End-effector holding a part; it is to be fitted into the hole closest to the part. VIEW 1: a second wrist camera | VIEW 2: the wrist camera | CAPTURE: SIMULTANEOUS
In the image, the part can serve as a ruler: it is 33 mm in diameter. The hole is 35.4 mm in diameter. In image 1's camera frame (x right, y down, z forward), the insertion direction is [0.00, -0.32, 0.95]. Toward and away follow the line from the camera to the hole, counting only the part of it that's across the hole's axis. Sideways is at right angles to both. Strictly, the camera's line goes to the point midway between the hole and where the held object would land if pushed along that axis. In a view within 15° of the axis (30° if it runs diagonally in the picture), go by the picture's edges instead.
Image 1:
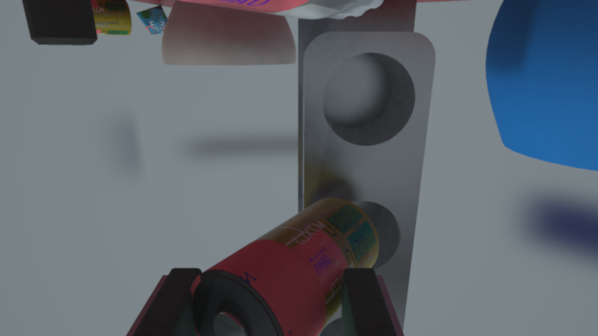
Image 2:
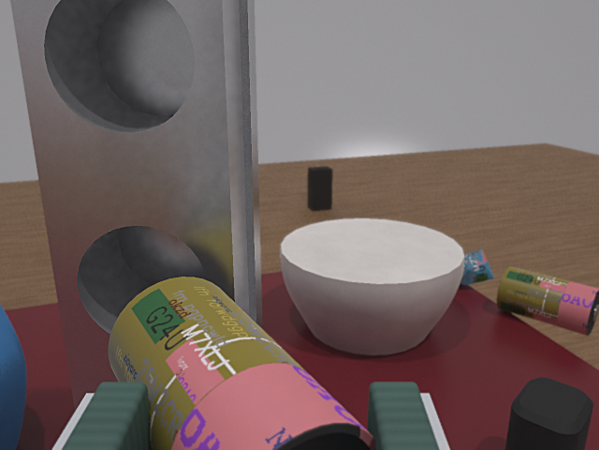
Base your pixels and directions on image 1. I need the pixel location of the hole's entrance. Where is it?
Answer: [360, 237]
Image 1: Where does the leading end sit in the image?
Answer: [339, 237]
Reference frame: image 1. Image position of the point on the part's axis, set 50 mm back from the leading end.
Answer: [260, 306]
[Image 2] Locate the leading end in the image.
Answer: [174, 336]
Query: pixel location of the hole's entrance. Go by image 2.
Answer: [142, 287]
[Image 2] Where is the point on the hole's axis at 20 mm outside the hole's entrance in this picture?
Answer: [119, 323]
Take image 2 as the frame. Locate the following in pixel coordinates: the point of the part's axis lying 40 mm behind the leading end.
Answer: [246, 433]
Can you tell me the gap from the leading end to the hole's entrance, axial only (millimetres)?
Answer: 12.6 mm
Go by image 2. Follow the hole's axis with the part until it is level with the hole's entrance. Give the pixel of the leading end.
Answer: [184, 312]
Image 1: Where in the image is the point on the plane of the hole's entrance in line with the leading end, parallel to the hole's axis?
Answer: [336, 222]
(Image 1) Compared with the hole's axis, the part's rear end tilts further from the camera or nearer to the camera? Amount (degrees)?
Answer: Nearer, 13 deg
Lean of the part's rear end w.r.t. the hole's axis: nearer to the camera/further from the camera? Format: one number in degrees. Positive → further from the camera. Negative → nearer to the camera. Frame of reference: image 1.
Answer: -13
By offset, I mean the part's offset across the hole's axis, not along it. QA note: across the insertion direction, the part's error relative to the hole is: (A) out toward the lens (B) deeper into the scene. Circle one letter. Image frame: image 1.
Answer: A
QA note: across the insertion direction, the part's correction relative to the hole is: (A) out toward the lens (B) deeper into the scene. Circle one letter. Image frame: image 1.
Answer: B
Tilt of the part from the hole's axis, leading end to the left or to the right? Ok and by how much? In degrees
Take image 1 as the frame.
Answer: Right, 30 deg
